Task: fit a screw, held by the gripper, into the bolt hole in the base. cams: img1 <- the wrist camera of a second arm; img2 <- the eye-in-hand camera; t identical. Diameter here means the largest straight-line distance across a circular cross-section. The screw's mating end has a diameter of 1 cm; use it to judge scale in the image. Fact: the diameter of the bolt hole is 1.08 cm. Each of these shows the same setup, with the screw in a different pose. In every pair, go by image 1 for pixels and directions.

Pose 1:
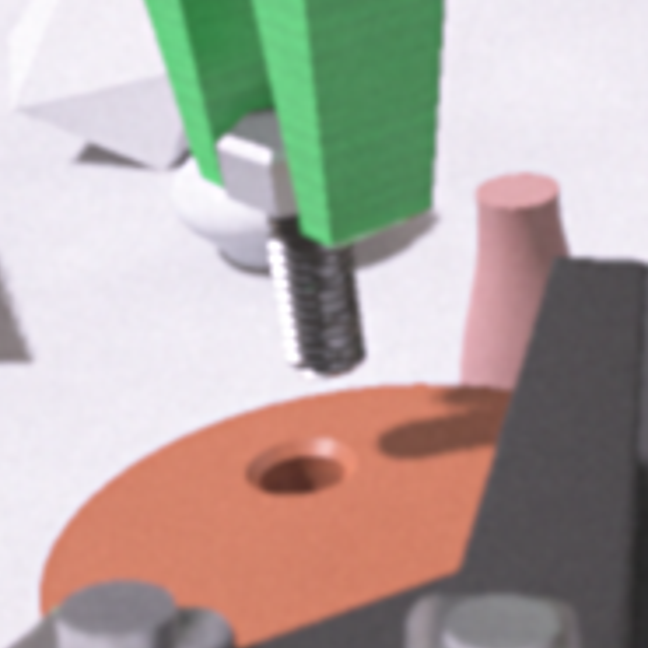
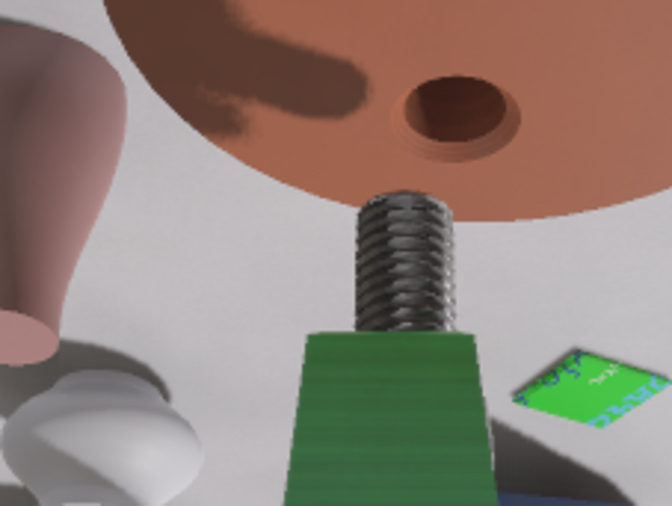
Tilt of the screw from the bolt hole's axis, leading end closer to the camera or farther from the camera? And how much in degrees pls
0 degrees
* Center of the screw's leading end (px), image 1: (328, 362)
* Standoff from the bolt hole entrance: 12.9 mm

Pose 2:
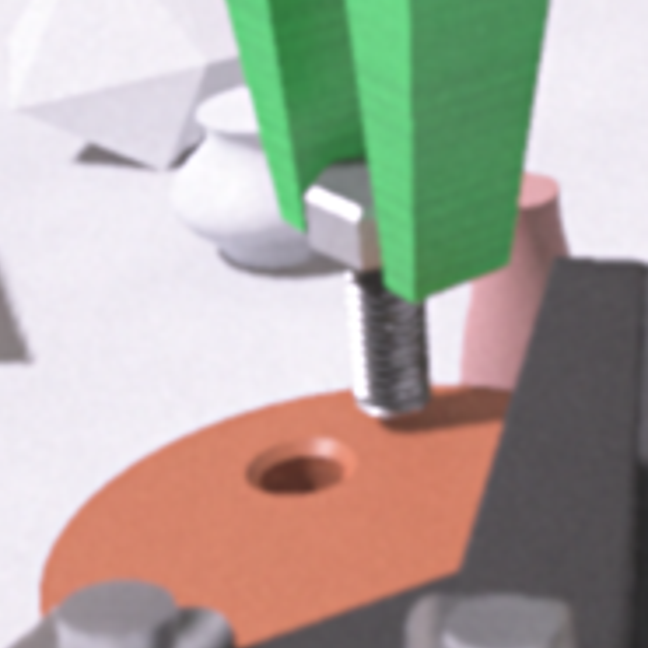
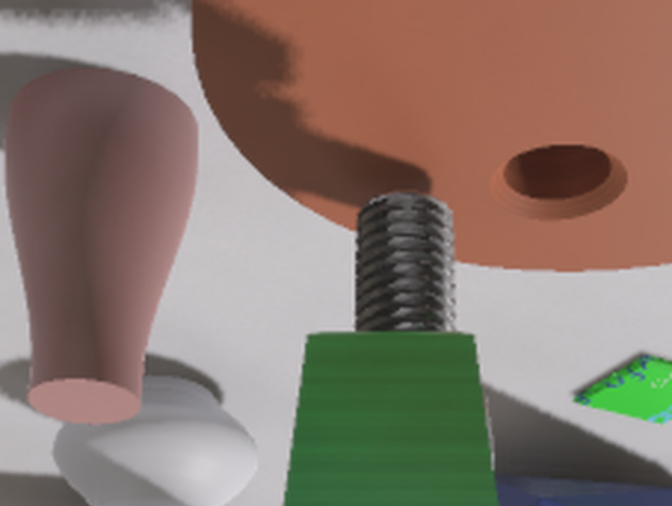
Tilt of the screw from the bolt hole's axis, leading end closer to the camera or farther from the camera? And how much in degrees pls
4 degrees farther
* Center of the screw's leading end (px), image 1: (394, 397)
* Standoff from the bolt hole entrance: 3.0 mm

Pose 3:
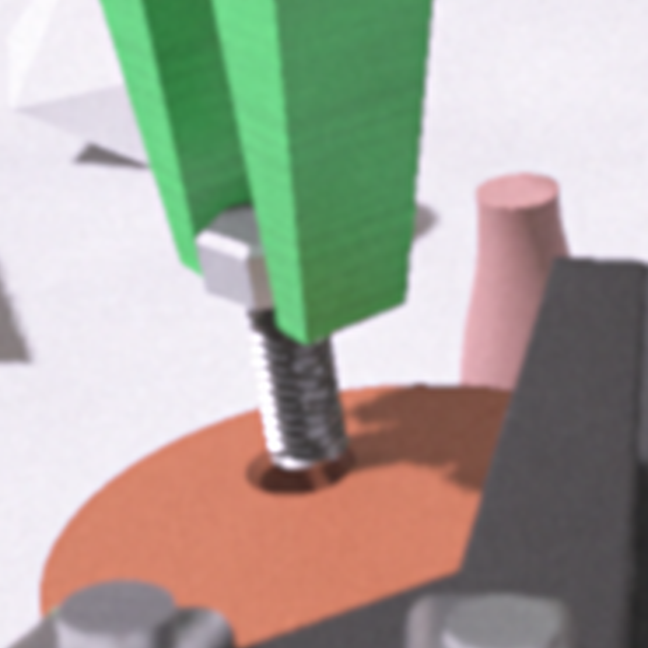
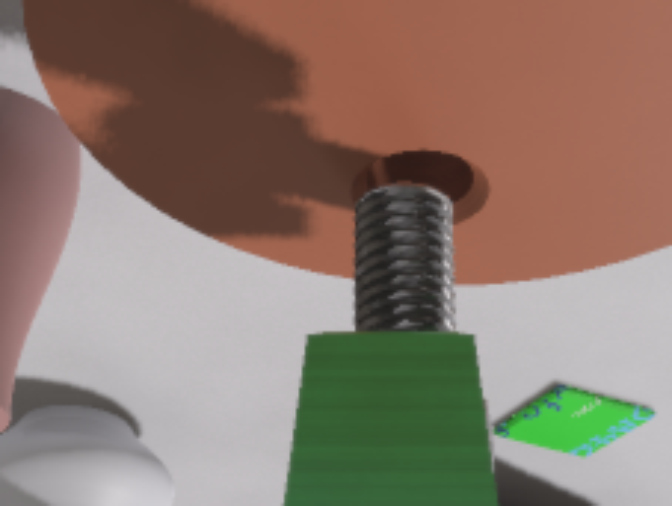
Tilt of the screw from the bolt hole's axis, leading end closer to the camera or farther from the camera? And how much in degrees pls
2 degrees closer
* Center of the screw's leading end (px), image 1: (310, 449)
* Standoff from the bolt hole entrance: 1.7 mm

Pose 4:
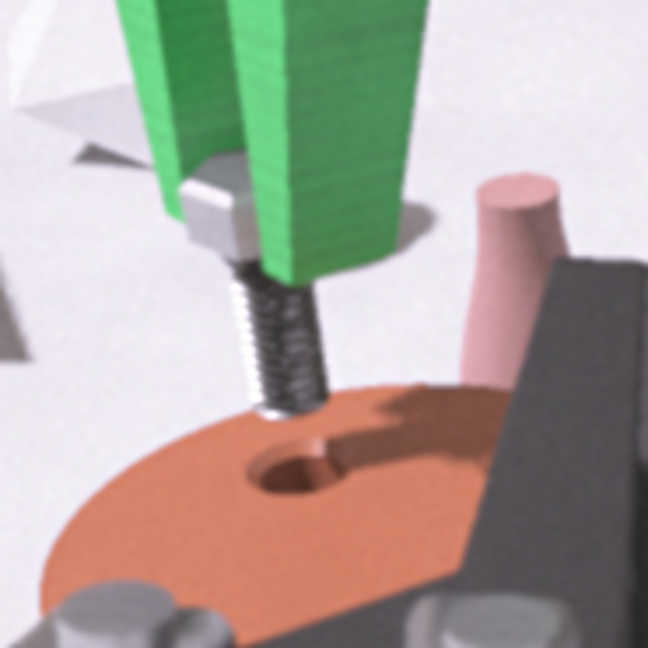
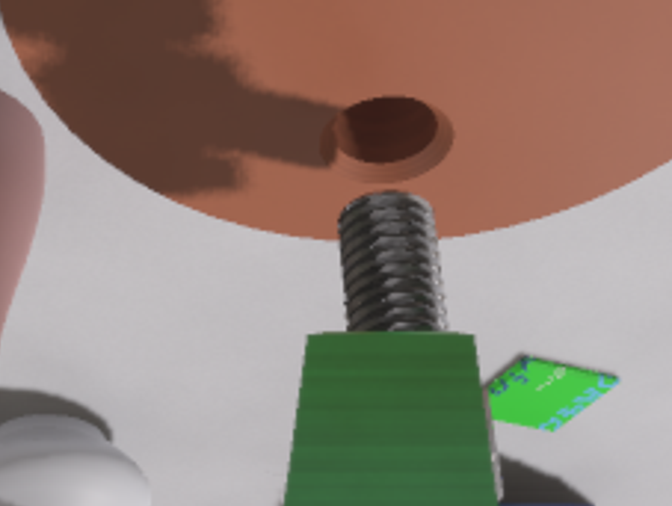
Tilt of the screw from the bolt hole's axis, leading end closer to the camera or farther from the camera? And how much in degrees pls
0 degrees
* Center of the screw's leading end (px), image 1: (292, 401)
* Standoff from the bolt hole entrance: 8.3 mm

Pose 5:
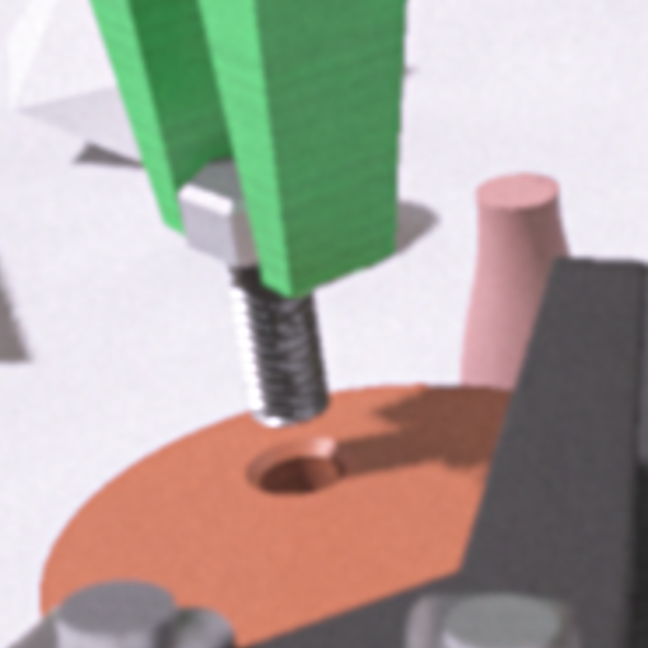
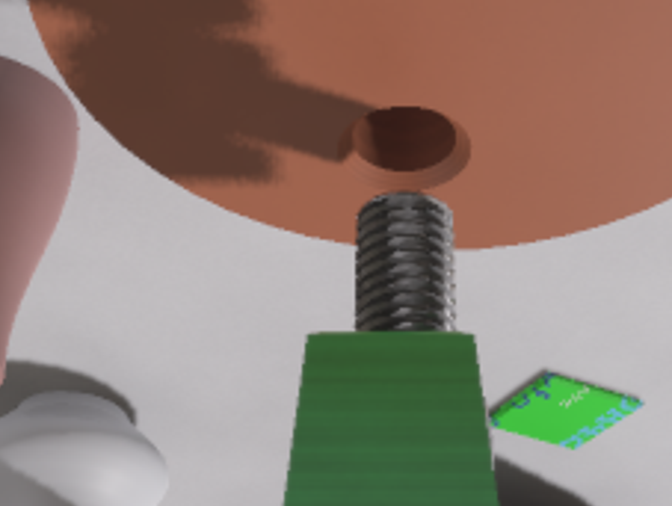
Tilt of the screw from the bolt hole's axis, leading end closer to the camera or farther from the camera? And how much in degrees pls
0 degrees
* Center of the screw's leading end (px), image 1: (291, 408)
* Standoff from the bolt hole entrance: 8.3 mm

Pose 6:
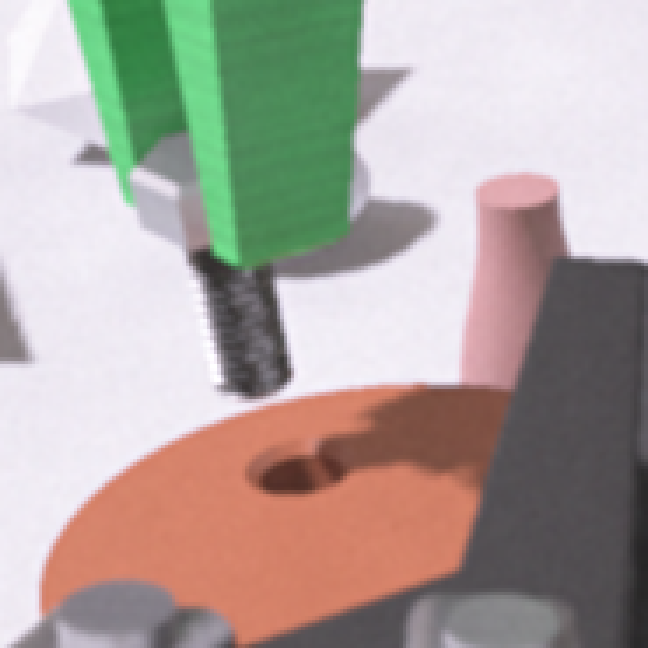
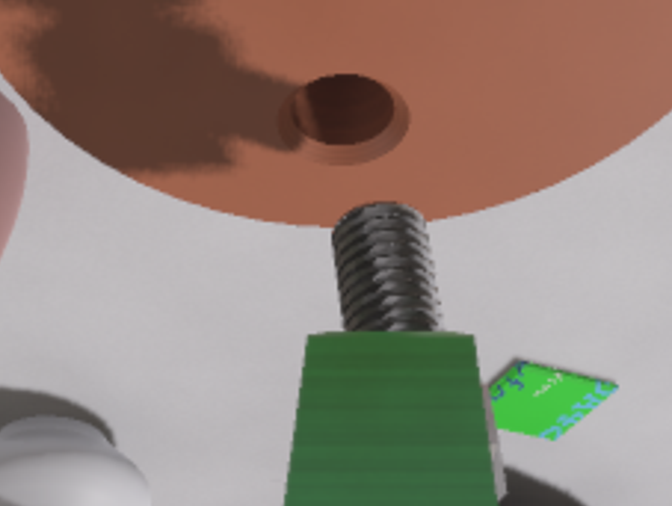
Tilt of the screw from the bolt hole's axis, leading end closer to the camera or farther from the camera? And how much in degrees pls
4 degrees farther
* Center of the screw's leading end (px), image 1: (254, 381)
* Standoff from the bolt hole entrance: 11.9 mm
